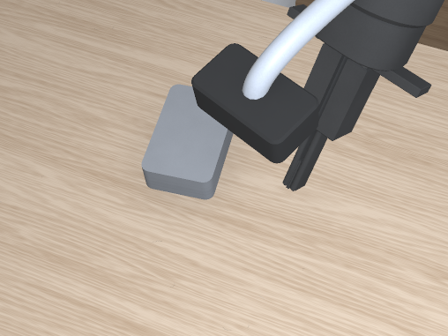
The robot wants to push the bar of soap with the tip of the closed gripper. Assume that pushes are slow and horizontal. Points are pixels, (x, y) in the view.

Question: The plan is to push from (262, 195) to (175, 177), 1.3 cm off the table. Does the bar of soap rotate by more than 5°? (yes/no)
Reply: yes
